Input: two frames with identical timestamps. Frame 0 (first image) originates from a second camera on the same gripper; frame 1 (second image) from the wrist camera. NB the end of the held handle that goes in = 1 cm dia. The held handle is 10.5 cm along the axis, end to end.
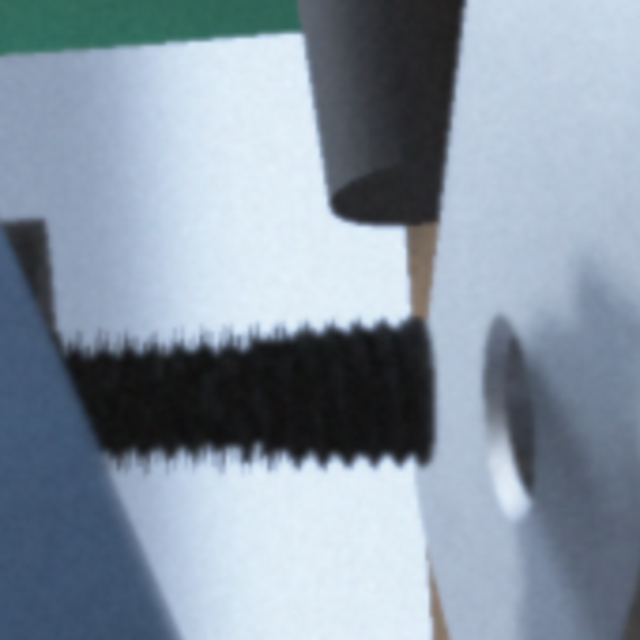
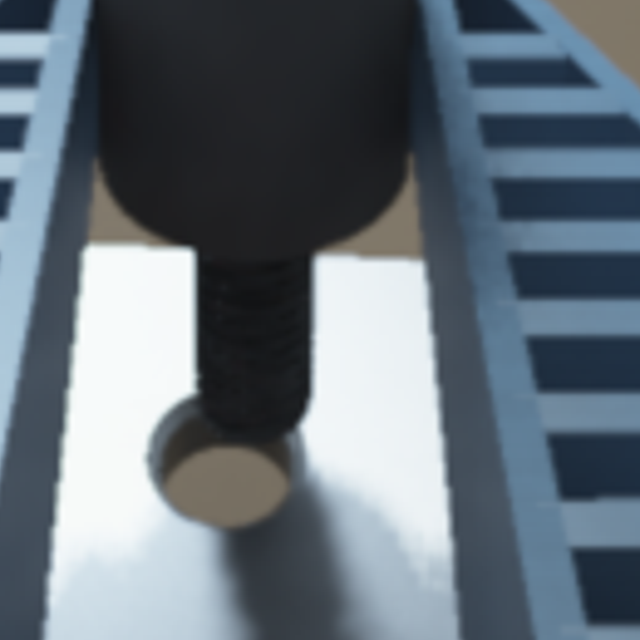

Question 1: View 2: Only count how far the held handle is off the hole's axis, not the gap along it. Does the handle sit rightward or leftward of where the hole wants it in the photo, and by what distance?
Rightward, 2.3 mm

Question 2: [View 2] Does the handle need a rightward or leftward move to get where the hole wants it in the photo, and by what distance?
Leftward, 2.3 mm

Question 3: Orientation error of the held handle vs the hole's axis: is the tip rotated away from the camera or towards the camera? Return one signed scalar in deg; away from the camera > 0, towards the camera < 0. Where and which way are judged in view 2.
-4

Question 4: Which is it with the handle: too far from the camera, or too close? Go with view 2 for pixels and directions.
Too far from the camera, 0.6 mm.

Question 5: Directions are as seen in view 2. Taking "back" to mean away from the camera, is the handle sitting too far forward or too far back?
too far back
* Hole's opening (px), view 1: [507, 417]
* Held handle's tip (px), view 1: [426, 391]
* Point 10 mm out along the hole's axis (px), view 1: [349, 430]
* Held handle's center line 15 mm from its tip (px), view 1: [186, 400]
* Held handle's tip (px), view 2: [254, 397]
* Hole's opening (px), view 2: [226, 453]
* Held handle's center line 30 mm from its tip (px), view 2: [255, 75]
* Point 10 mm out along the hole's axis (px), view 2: [225, 358]
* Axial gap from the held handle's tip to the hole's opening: 5.2 mm
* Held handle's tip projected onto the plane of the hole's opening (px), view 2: [254, 446]
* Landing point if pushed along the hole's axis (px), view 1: [508, 384]

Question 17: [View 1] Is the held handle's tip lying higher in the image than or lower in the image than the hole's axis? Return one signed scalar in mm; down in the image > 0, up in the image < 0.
-2.1

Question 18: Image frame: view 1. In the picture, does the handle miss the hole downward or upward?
It misses upward in the picture.
